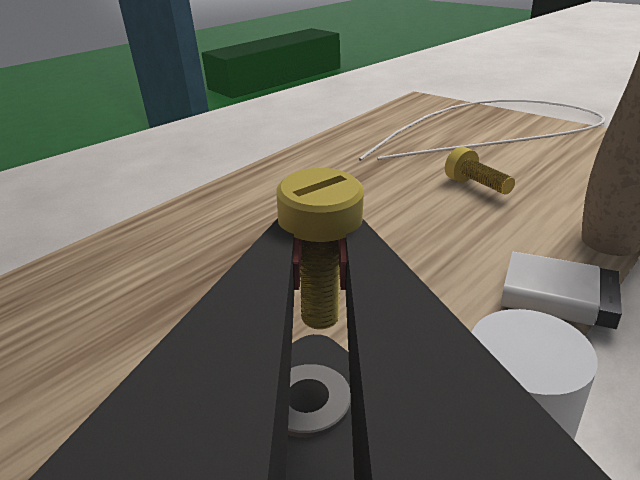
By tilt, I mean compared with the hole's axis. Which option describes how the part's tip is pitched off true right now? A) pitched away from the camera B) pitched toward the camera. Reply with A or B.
A
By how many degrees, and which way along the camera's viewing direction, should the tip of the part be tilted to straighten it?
2° toward the camera
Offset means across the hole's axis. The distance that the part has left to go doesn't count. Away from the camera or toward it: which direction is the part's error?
Away from the camera.
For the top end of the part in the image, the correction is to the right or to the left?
left
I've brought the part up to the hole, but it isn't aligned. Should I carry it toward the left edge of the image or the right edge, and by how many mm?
The left edge, 5.1 mm
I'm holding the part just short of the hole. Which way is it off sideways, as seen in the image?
Right.
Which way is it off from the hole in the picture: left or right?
Right
